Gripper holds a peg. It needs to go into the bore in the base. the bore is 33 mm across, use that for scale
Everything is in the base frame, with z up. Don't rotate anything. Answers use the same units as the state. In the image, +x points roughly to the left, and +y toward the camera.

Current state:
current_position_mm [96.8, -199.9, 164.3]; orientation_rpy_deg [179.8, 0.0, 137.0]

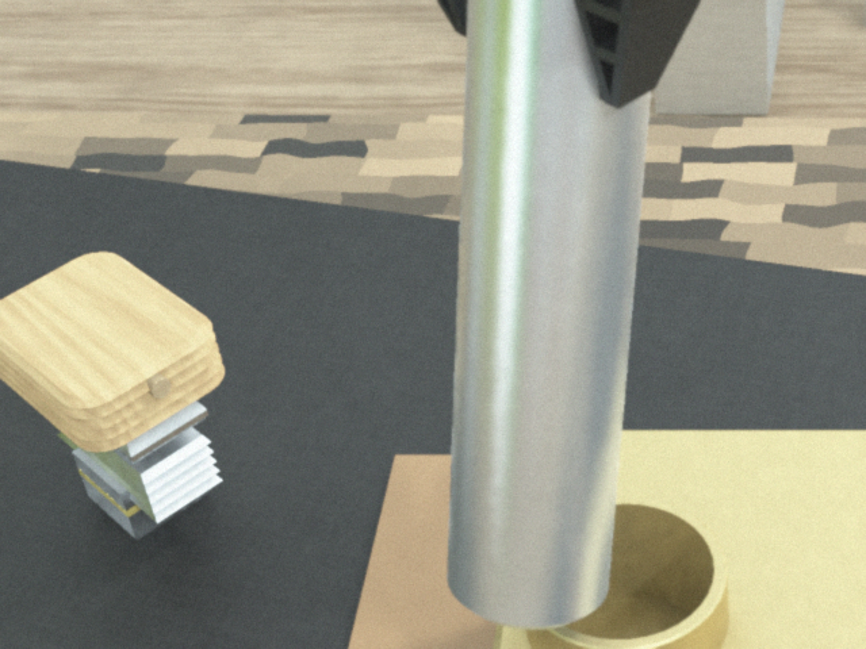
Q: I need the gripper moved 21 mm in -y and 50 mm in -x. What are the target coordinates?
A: [46.8, -220.9, 164.3]
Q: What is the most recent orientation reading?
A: [179.8, 0.0, 137.0]
